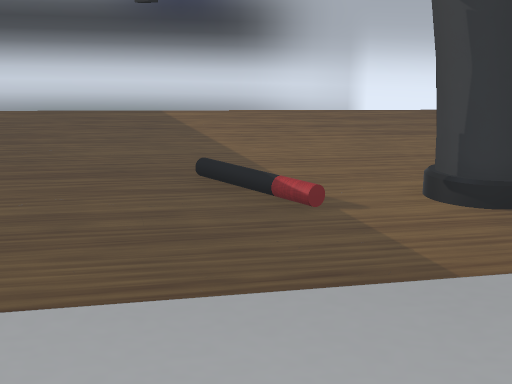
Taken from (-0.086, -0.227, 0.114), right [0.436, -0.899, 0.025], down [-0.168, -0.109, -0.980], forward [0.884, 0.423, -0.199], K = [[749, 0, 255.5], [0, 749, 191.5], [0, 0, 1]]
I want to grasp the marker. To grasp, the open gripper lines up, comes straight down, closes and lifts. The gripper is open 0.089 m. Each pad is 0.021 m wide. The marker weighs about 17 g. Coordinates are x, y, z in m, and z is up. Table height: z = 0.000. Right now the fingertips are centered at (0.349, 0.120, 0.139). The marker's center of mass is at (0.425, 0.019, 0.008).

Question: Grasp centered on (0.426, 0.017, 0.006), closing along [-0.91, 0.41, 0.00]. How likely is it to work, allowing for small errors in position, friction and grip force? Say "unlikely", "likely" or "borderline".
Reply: likely
